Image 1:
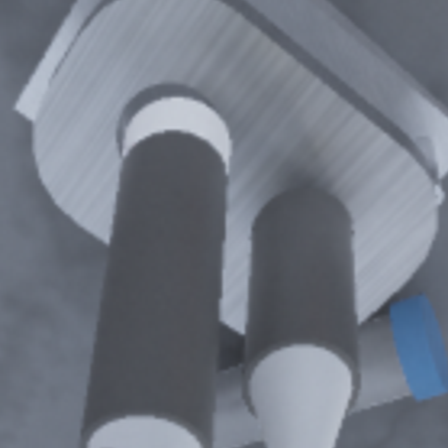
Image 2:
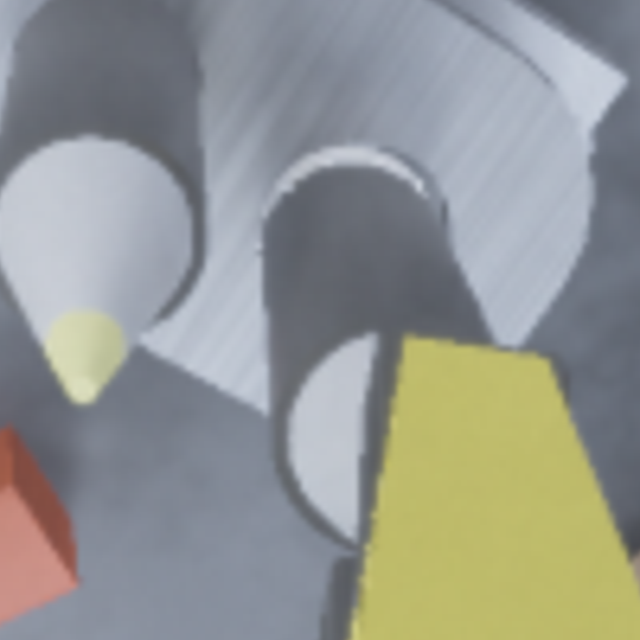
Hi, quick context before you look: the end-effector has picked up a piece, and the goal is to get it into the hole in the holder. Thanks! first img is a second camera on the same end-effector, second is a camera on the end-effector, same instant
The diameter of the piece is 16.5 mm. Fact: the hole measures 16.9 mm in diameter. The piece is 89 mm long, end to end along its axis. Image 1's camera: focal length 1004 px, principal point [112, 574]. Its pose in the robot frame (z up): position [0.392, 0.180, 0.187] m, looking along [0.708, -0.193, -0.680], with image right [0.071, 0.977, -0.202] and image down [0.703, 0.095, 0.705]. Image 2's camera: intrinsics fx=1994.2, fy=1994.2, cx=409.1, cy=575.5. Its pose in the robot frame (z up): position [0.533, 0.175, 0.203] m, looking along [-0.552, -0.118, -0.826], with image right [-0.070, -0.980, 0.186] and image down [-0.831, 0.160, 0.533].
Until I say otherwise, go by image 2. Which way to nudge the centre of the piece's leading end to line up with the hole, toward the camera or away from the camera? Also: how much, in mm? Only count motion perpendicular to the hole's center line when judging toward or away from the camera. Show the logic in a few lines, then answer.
Image 2: leading end at [348, 234], hole at [361, 231]
Image 1: leading end at [177, 143], hole at [169, 138]
Let g be the gap along the axis, d the offset away from image 2's camera, and s the offset to the right in image 2
s ≈ -1.2 mm
In image 2 it looks -0.1 mm out along the axis: 0.35 g + 0.94 d + 0.01 s = -0.1
In image 1 it looks 0.6 mm out along the axis: 0.44 g - 0.84 d + 0.32 s = 0.6
Solving: g = 1.2 mm, d = -0.5 mm
So: Away, 0.5 mm

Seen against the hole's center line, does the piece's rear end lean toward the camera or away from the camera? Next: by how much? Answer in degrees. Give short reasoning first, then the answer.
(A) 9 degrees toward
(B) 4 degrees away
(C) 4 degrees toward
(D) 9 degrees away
If it were straight, the piece would be seen about 21° from end-on
It's seen about 12° from end-on
Its rear end leans 21 - 12 = 9° toward the camera, so its leading end points away from the camera
So: A
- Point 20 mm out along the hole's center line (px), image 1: [157, 203]
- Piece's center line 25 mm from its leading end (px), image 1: [166, 251]
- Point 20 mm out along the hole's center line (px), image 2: [382, 313]
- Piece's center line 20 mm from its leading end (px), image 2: [360, 284]
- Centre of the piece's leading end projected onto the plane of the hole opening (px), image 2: [347, 229]
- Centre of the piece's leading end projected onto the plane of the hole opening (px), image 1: [178, 140]
